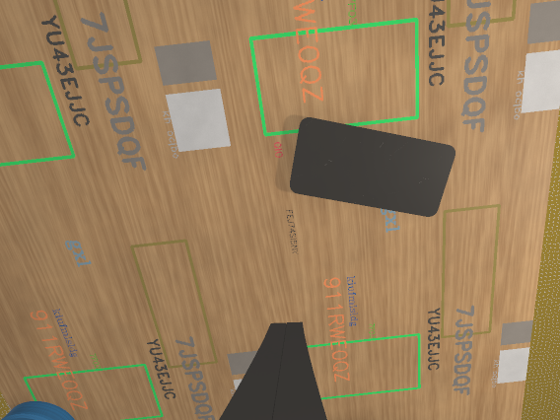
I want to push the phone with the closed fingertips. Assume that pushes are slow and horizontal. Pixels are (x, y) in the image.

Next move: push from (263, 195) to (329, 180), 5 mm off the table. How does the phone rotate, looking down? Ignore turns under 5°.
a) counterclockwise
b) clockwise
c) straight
c
